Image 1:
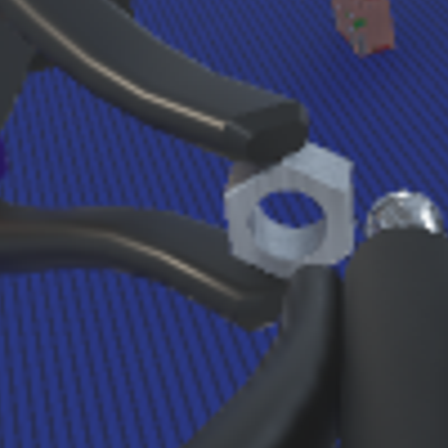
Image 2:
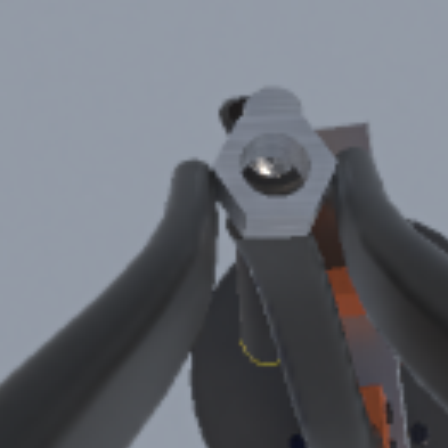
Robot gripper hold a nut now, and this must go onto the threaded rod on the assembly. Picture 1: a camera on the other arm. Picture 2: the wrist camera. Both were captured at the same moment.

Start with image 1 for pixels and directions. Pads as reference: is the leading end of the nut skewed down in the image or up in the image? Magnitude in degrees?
7° down
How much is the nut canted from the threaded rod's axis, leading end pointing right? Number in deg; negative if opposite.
-2
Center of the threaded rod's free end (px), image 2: (273, 112)
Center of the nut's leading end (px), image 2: (270, 188)
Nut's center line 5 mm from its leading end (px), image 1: (292, 202)
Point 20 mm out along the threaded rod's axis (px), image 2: (274, 38)
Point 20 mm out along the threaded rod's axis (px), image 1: (400, 152)
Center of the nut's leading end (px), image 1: (288, 224)
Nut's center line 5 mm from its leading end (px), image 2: (274, 170)
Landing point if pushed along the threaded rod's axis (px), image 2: (270, 200)
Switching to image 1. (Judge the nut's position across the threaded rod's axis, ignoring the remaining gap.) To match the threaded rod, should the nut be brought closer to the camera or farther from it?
Closer
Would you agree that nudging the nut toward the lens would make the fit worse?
No
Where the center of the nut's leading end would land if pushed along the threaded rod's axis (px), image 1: (286, 241)
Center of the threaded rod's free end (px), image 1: (404, 225)
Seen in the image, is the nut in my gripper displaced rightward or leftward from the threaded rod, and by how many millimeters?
Leftward, 11.8 mm
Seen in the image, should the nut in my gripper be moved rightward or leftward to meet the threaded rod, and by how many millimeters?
Rightward, 11.8 mm
